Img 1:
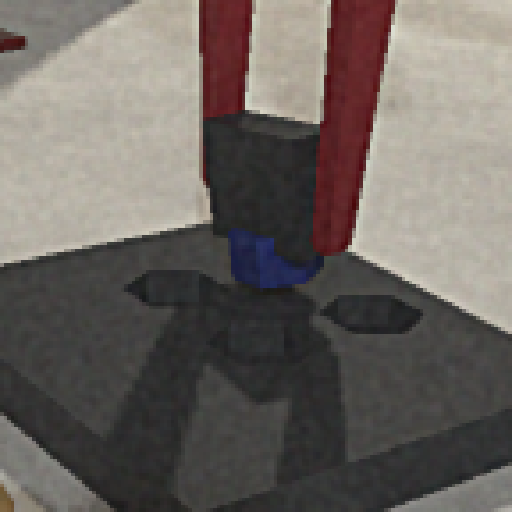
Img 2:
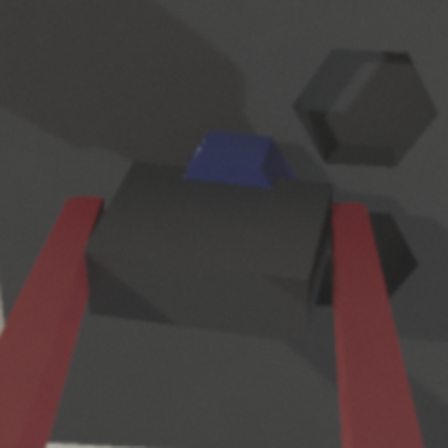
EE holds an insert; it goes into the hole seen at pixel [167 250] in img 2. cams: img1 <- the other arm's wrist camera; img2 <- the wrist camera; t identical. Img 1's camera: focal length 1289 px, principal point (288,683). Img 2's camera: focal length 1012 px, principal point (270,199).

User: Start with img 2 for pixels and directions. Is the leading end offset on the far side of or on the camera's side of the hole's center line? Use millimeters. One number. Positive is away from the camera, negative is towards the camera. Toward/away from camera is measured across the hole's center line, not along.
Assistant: -19.1
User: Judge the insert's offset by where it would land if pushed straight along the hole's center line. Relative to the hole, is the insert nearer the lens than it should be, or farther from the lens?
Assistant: Nearer
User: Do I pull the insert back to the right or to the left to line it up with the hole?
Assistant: left
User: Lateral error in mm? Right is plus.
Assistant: 9.4 mm
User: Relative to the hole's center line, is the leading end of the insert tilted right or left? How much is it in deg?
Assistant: Right, 6.9 degrees
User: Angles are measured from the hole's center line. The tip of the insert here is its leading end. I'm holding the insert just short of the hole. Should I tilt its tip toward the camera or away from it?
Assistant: Away from the camera.
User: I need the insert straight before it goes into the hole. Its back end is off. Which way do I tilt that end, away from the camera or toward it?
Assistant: Toward the camera.
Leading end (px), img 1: (278,274)
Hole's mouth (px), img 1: (176,288)
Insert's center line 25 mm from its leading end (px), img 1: (268,148)
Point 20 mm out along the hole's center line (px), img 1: (176,192)
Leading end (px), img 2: (242,177)
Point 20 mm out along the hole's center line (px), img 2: (148,324)
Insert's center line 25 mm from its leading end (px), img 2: (203,276)
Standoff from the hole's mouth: 4.0 mm
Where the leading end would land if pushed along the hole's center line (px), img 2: (244,165)
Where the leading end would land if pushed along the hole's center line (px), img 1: (277,293)
